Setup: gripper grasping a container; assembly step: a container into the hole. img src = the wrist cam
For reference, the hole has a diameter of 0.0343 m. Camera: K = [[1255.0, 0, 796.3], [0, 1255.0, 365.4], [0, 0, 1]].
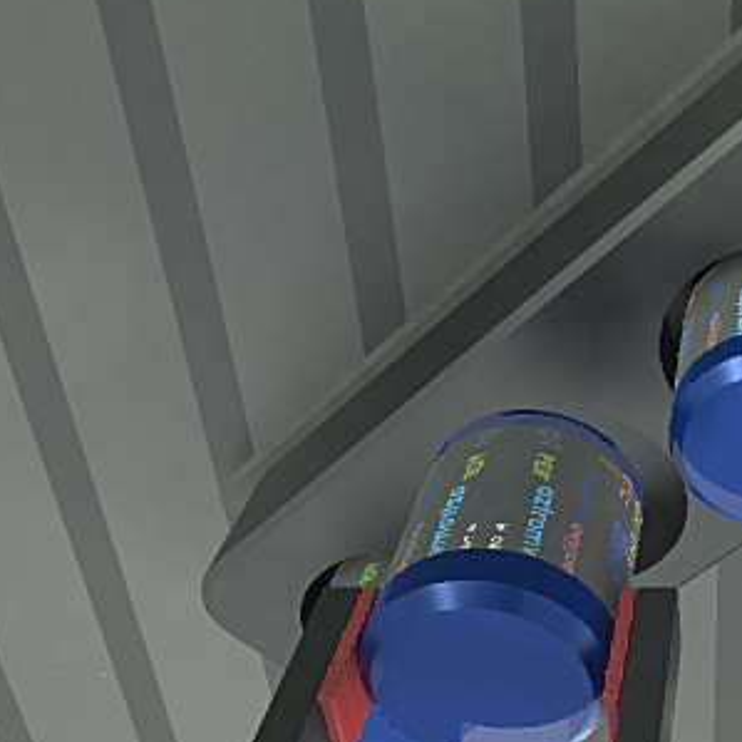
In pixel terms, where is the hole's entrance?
(577, 502)
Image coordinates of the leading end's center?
(539, 488)
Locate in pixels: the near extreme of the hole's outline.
(600, 415)
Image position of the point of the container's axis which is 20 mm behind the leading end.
(510, 591)
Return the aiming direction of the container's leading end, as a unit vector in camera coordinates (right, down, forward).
[0.00, -0.53, 0.85]
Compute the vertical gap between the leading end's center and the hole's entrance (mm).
21.0
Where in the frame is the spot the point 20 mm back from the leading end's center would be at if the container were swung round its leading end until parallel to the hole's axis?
(510, 593)
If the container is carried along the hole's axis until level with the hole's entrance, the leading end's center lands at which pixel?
(564, 399)
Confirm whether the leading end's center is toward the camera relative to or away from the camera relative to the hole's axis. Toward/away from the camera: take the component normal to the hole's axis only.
toward
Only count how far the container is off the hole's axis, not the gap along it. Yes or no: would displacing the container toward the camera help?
No
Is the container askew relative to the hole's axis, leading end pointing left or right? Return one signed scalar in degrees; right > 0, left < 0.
0.2
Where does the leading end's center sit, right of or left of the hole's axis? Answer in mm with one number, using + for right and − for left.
-5.7
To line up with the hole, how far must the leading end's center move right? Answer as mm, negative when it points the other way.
5.7
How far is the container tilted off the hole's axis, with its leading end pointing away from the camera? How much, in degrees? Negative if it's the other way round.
0.8
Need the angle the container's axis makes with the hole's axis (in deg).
0.9
